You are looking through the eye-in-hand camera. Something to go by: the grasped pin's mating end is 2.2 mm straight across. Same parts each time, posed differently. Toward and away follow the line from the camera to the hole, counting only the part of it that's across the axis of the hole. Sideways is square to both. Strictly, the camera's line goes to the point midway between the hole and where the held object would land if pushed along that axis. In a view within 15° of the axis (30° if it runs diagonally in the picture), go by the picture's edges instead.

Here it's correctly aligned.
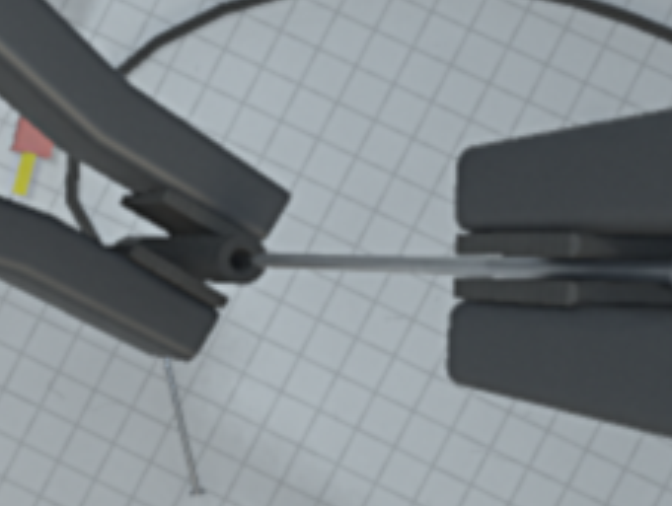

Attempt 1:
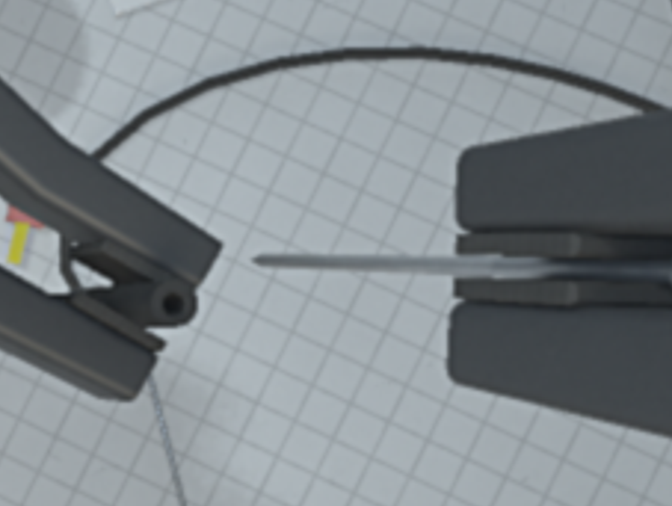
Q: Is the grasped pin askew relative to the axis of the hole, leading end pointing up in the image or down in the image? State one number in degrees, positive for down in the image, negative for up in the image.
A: -3.6
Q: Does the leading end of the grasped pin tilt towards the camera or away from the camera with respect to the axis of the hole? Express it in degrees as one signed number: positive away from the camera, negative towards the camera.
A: -1.2
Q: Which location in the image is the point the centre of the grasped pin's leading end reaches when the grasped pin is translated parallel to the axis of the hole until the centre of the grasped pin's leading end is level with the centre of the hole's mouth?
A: [200, 264]

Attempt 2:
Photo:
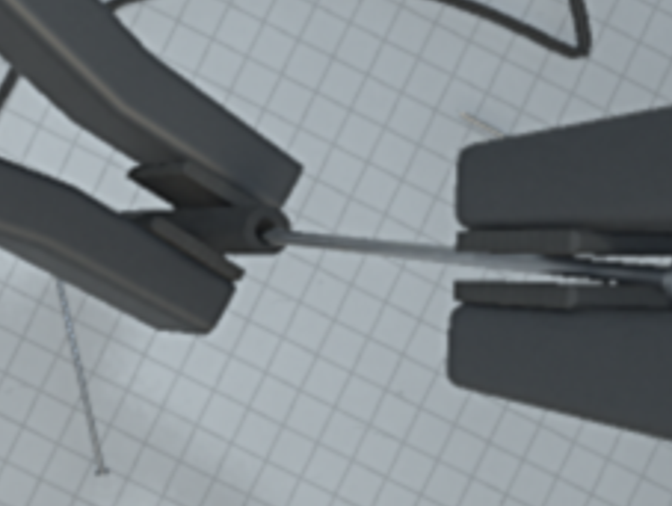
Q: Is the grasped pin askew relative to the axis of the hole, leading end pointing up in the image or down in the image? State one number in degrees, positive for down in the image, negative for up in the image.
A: -2.9
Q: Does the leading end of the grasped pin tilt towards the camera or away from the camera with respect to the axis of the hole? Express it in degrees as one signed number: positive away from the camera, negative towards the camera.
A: 8.0
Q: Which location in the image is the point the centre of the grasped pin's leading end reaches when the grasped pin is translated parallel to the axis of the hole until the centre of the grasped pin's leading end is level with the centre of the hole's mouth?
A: [262, 235]

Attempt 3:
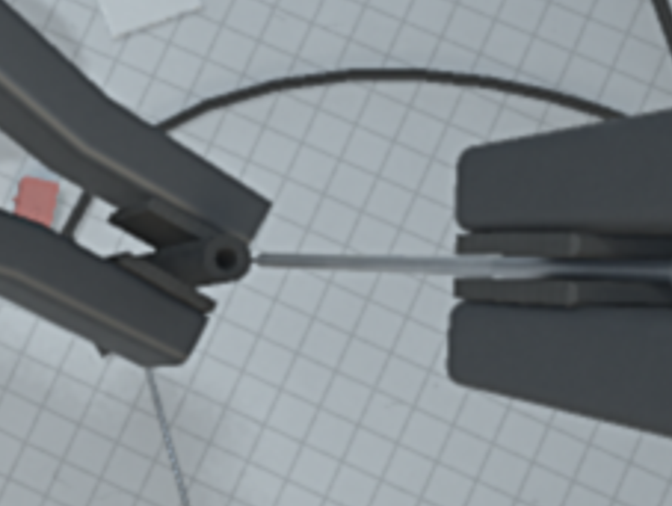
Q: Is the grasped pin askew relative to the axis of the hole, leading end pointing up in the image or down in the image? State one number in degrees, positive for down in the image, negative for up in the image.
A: -6.4
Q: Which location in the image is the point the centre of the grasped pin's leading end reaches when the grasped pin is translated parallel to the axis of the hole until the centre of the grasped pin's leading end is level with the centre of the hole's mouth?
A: [221, 265]

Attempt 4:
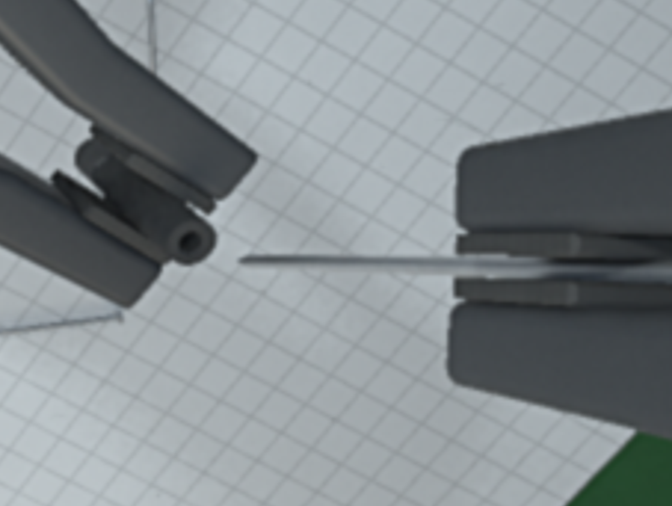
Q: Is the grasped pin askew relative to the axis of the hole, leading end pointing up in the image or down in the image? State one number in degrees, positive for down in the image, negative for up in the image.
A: 19.4
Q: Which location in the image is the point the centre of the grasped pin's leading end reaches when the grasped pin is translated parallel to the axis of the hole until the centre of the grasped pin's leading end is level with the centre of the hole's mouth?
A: [222, 248]

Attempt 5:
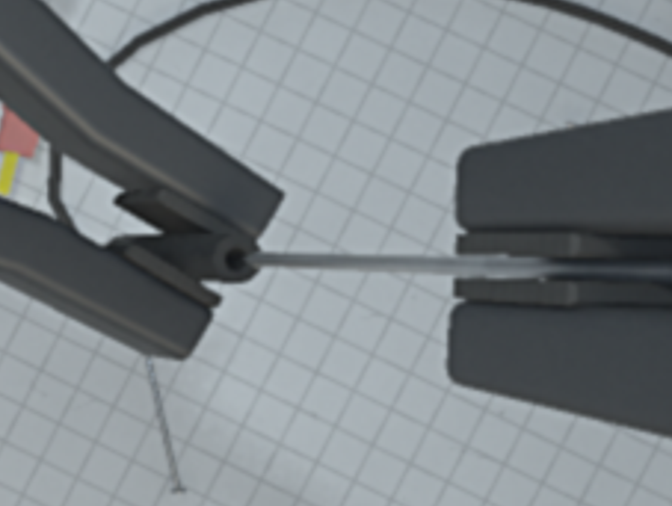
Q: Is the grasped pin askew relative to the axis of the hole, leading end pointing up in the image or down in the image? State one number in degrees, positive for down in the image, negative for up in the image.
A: -0.1
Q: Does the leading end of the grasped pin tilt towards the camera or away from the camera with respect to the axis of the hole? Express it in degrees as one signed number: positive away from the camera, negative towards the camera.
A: 0.0
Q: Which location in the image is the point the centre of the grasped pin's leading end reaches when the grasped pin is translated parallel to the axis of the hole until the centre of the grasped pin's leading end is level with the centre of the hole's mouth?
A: [235, 259]
